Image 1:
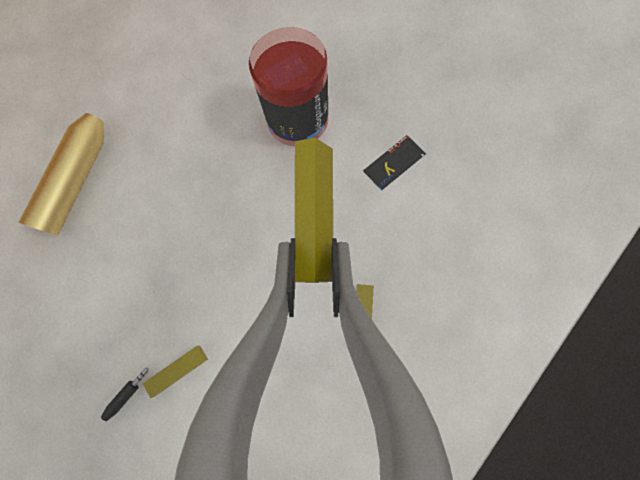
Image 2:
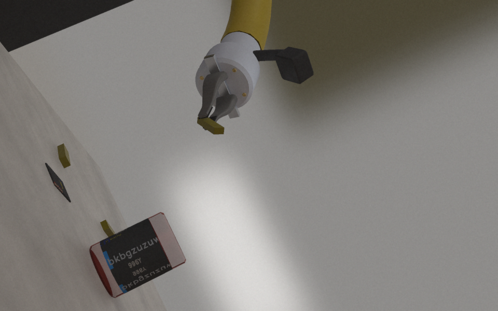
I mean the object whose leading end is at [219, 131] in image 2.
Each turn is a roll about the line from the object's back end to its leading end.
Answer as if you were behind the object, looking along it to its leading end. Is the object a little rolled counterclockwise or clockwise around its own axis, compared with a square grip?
Counterclockwise
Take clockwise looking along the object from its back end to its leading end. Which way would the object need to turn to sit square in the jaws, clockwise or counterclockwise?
Clockwise
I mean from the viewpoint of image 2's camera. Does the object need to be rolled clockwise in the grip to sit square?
No
